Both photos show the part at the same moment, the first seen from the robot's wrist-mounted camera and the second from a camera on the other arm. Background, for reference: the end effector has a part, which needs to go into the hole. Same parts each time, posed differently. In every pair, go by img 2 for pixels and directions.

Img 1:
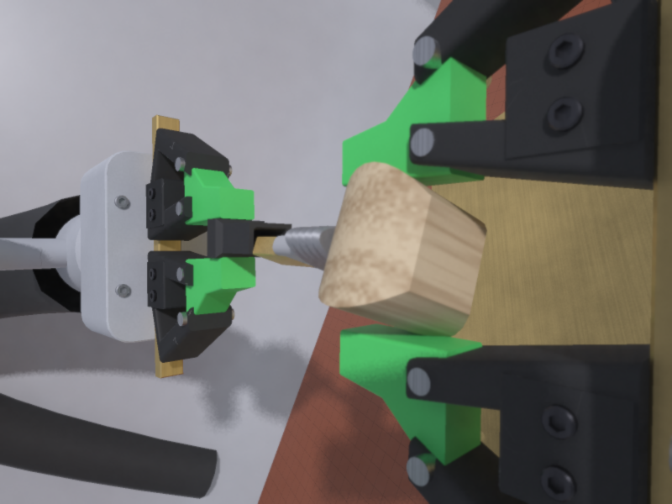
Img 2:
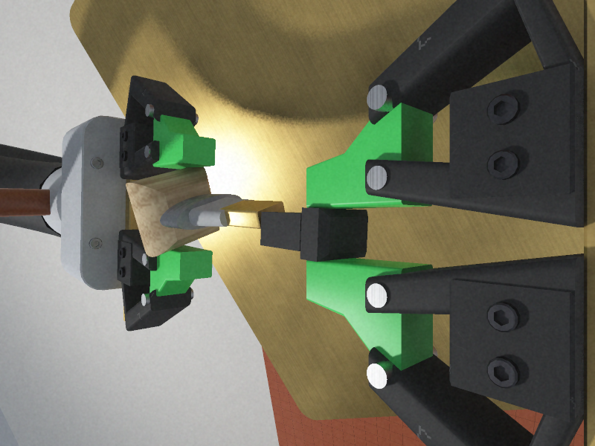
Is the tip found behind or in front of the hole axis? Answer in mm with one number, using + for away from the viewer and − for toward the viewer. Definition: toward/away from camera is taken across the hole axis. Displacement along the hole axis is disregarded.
-2
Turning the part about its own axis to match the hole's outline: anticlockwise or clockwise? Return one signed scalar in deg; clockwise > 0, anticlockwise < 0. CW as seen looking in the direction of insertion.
-18
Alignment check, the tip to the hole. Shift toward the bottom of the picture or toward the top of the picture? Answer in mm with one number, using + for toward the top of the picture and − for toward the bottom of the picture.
-3
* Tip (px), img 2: [272, 214]

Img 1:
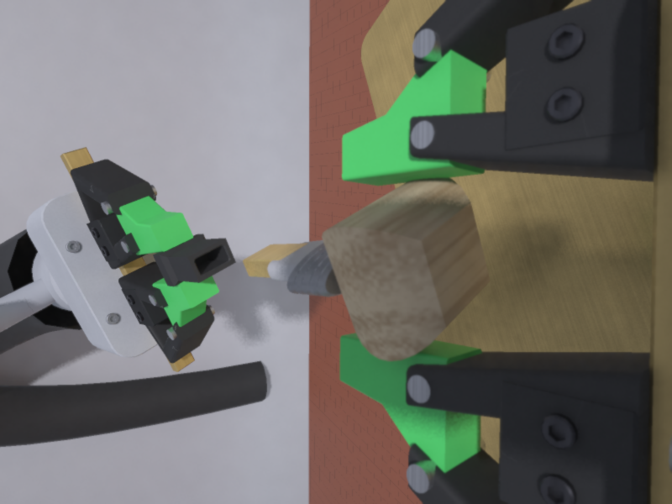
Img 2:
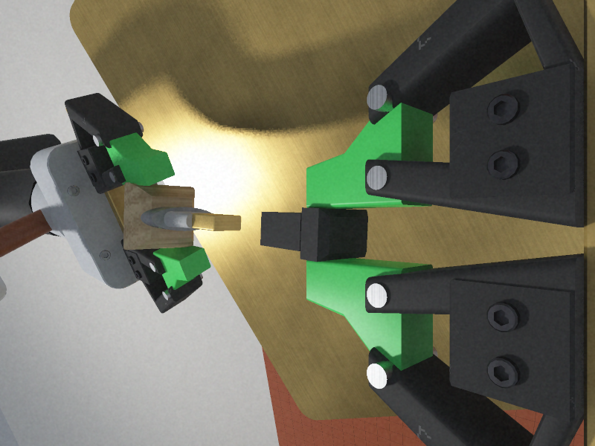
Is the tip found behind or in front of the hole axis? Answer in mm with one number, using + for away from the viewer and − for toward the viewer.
0
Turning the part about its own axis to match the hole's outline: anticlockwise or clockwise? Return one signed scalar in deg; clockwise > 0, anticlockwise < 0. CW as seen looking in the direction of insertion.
0
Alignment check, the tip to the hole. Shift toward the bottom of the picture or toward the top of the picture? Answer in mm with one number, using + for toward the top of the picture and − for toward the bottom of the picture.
0
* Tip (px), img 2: [228, 223]

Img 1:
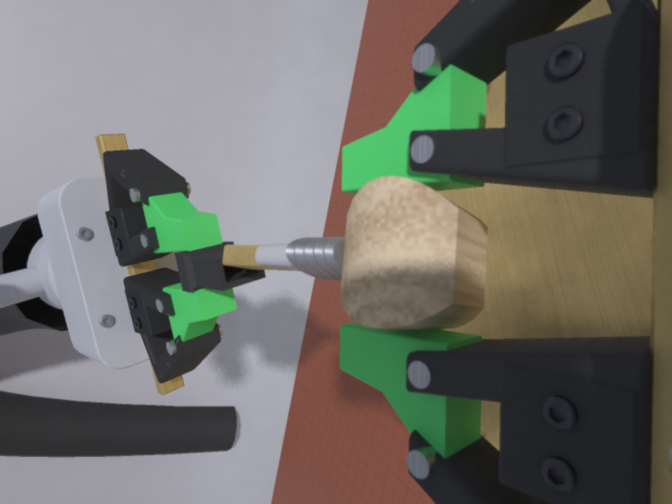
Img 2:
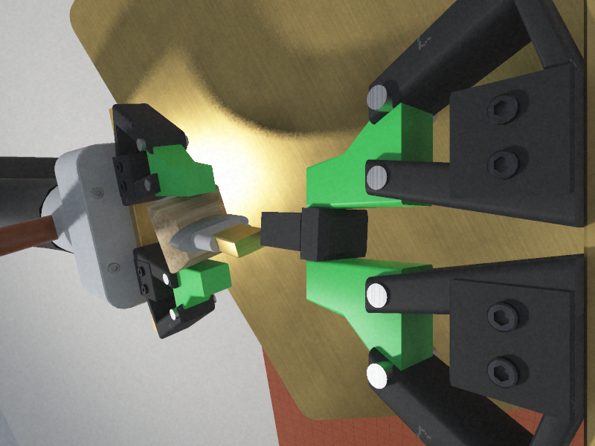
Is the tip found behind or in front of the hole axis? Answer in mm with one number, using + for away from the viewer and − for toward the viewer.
-4
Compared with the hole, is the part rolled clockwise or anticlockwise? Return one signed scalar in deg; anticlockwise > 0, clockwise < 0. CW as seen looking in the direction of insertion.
-21
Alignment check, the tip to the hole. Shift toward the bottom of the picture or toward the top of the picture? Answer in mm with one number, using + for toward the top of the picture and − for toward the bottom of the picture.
5
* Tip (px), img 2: [252, 243]

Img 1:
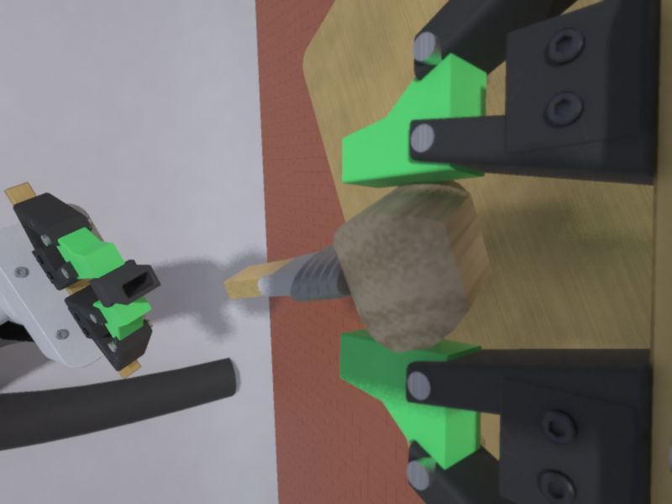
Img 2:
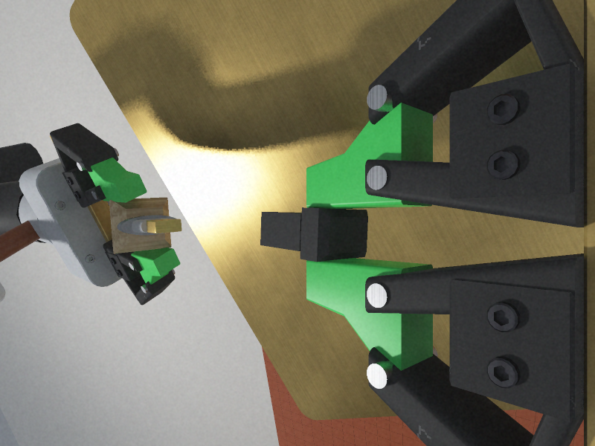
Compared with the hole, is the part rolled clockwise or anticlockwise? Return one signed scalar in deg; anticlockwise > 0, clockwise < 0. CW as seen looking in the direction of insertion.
-5
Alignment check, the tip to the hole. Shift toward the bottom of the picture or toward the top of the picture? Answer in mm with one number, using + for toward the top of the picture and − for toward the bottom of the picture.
4
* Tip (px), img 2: [168, 226]
